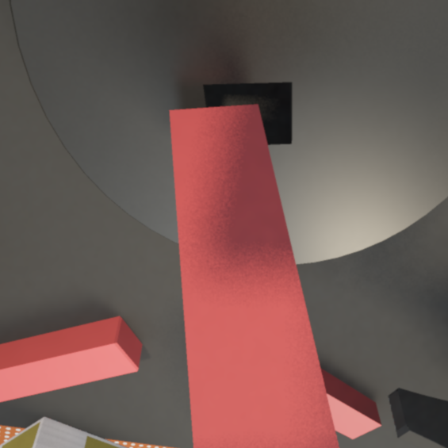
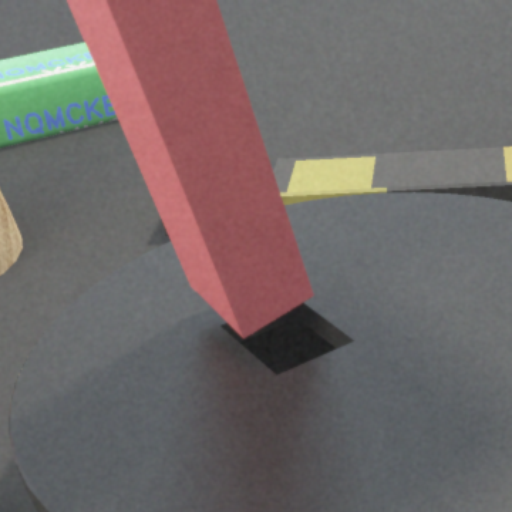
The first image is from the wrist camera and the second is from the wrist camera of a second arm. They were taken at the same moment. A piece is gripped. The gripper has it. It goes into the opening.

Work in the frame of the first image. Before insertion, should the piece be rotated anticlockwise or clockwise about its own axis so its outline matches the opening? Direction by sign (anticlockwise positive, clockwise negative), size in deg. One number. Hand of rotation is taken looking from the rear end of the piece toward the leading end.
1

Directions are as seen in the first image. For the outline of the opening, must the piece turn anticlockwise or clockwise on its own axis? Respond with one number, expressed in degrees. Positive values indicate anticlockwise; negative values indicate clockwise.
1

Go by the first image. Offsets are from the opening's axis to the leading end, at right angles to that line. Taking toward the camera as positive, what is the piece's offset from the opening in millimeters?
-2 mm

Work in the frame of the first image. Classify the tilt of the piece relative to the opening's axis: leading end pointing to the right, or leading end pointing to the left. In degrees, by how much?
6 degrees left

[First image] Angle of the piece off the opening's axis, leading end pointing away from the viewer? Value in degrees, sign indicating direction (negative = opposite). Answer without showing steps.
-11

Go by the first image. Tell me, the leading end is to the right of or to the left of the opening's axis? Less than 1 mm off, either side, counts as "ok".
left

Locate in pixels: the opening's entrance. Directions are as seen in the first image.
(250, 115)

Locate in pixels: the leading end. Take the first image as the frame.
(217, 132)

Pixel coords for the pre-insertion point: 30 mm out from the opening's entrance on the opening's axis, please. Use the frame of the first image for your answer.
(256, 193)

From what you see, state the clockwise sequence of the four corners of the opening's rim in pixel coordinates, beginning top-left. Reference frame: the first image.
(202, 84), (292, 81), (291, 144), (211, 147)

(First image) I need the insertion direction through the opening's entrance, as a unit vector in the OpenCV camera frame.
[-0.11, -0.72, 0.68]

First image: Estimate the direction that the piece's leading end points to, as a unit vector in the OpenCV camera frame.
[-0.19, -0.84, 0.52]

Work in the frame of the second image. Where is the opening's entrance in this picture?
(286, 333)

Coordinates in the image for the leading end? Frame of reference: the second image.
(252, 293)

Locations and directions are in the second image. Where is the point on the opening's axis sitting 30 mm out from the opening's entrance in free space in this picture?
(256, 153)

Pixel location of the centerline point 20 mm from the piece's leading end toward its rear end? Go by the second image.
(213, 191)

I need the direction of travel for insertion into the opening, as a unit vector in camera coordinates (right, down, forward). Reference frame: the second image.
[0.06, 0.83, 0.55]

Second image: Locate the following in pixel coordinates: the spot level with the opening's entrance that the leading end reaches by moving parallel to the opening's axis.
(256, 318)

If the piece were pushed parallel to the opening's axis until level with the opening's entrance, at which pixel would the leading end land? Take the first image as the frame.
(217, 122)
